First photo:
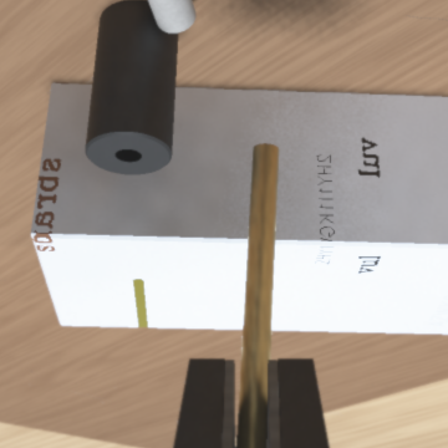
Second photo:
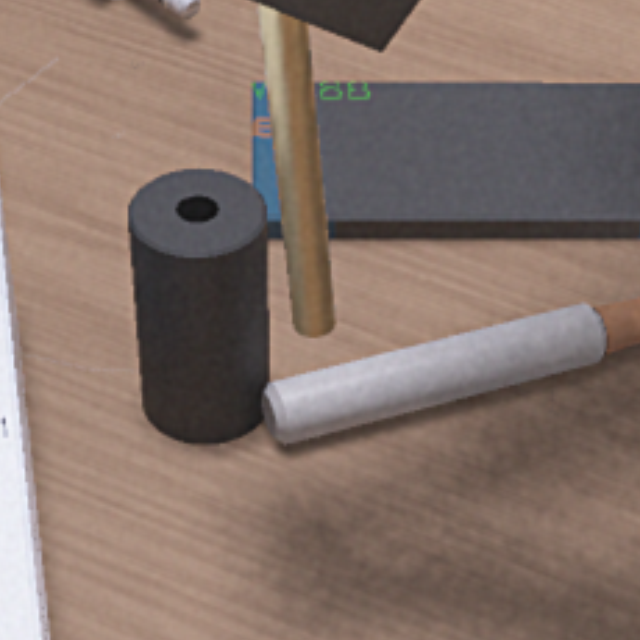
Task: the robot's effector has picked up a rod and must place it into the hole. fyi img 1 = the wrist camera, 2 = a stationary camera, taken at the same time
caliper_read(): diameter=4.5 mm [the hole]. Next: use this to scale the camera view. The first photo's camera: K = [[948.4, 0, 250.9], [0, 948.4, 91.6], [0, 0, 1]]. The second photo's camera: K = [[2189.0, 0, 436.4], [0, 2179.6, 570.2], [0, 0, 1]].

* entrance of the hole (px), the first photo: [128, 155]
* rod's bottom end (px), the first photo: [266, 149]
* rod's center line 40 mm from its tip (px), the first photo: [253, 410]
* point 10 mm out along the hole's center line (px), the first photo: [124, 210]
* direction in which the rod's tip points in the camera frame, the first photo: [0.05, -0.88, 0.48]
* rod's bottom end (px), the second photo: [314, 323]
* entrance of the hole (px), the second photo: [197, 209]
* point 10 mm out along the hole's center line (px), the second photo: [193, 131]
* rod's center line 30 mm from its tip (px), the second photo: [287, 58]
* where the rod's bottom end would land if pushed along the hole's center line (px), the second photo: [314, 345]
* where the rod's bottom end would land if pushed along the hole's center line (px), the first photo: [266, 133]
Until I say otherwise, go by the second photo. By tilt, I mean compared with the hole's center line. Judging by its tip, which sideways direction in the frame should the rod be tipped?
Left
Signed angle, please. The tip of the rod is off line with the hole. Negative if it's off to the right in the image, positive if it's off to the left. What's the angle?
-5°
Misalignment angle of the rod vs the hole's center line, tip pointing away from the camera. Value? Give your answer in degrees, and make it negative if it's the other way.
-2
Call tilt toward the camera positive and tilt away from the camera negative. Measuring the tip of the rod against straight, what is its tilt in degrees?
+2°
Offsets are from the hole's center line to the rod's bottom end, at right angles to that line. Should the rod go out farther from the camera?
Yes
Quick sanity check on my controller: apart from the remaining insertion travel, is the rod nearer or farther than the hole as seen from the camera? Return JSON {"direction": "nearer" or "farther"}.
{"direction": "nearer"}
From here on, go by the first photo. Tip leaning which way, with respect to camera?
Toward the camera.
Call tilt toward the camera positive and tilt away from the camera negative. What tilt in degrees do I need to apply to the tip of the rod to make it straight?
-4°
